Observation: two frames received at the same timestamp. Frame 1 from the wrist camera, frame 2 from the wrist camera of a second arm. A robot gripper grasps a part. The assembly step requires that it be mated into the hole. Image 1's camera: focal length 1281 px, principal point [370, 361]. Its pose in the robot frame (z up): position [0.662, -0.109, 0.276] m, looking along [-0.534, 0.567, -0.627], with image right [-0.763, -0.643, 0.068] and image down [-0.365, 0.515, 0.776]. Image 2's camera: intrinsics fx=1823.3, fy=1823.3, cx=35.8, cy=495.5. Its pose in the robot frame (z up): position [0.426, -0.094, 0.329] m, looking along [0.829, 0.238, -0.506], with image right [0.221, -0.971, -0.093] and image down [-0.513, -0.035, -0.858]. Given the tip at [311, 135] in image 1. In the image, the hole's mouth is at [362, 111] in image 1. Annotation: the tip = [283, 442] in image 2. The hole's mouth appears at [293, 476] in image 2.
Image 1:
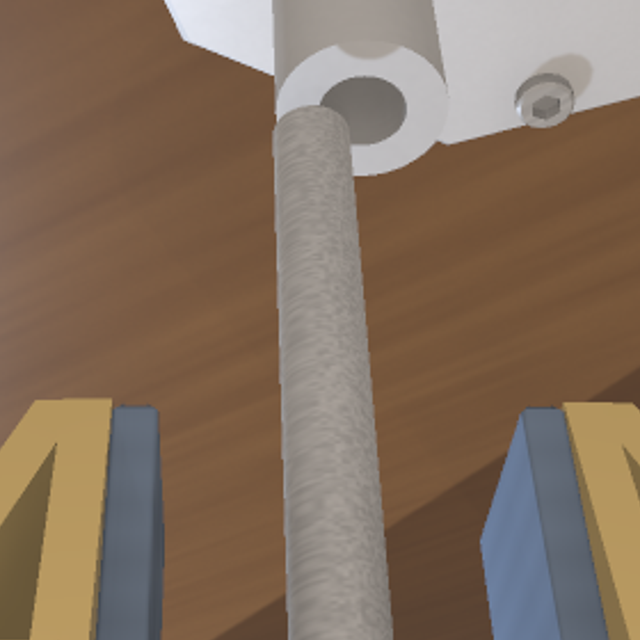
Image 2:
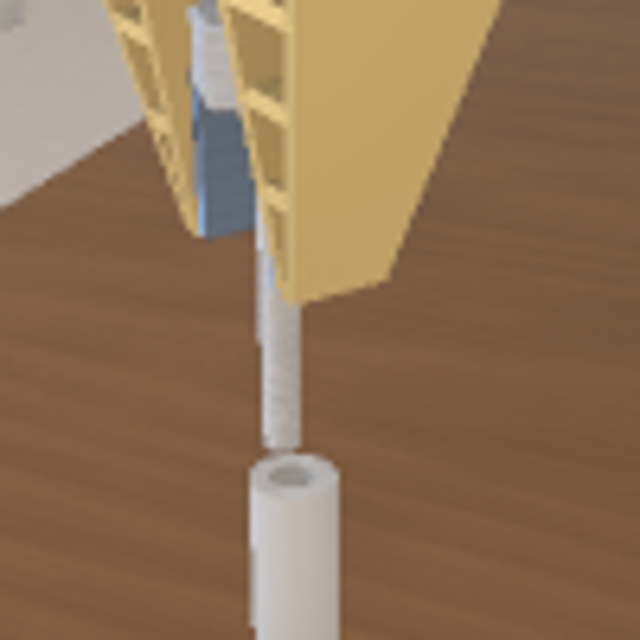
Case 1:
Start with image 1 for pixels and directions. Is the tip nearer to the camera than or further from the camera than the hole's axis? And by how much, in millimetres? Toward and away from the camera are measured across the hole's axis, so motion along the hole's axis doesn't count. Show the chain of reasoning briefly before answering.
Image 1: tip at [311, 135], hole at [362, 111]
Image 2: tip at [283, 442], hole at [293, 476]
Let g be the gap along the axis, d the offset away from image 1's camera, and s the offset to the right in image 1
s ≈ -3.3 mm
In image 1 it looks 1.1 mm out along the axis: 0.64 g + 0.76 d + 0.02 s = 1.1
In image 2 it looks 4.3 mm out along the axis: 0.86 g - 0.29 d - 0.41 s = 4.3
Solving: g = 3.1 mm, d = -1.1 mm
=> nearer, 1.1 mm
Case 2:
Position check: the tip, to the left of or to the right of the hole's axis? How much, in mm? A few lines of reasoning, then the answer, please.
Tip at [311, 135], hole at [362, 111]
Gap along the axis ≈ 3.1 mm
Pushed straight in, it lands at [309, 103]
Its miss has a component of 52.3 px to the left
Scale that way ≈ 15.62 px/mm
Offset = 52.3 / 15.62 = 3.3 mm
=> left, 3.3 mm
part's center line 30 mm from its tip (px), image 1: [336, 555]
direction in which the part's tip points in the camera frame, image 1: [-0.07, -0.78, 0.63]
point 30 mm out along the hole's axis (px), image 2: [287, 255]
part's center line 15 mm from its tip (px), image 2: [280, 335]
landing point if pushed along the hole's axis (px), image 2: [283, 463]
